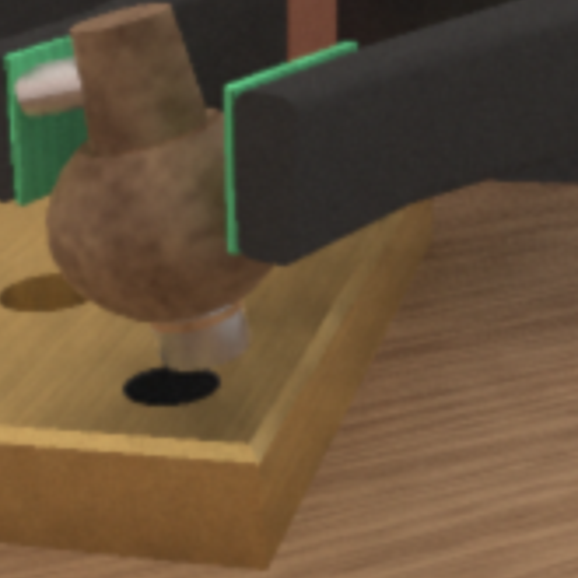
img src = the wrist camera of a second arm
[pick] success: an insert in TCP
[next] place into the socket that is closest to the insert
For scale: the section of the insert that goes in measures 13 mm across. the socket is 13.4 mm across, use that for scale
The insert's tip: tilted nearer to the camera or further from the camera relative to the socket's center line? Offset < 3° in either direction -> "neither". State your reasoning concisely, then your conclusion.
If it were straight, the insert would be seen about 67° from end-on
It's seen about 68° from end-on
Its top leans 68 - 67 = 1° further from the camera, so its tip points nearer to the camera
So: neither
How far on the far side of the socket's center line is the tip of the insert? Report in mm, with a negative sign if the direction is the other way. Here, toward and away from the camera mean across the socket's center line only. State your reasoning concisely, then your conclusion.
Tip at (206, 350), socket at (171, 385)
Gap along the axis ≈ 6.4 mm
Pushed straight in, it lands at (210, 392)
Its miss has a component of 11.1 px nearer to the camera
Scale that way ≈ 2.94 px/mm
Offset = 11.1 / 2.94 = 3.8 mm
So: -3.8
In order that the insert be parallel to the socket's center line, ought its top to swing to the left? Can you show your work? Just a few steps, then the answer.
Tip at (206, 350)
30 mm back along its center line: (153, 146)
If it were straight, that would be at (189, 141)
The difference has a component of 36.6 px to the left
At about 7.63 px/mm, that's 36.6 / 7.63 = 4.8 mm
Its top leans asin(4.8 / 30) = 9° that way, so its tip points to the right
So: no
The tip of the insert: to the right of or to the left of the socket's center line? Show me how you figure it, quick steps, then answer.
Tip at (206, 350), socket at (171, 385)
Gap along the axis ≈ 6.4 mm
Pushed straight in, it lands at (210, 392)
Its miss has a component of 37.7 px to the right
Scale that way ≈ 7.05 px/mm
Offset = 37.7 / 7.05 = 5.3 mm
So: right
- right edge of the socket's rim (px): (218, 380)
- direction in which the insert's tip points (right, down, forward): [0.22, 0.88, 0.43]
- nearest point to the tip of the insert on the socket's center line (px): (167, 343)
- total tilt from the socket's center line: 9°
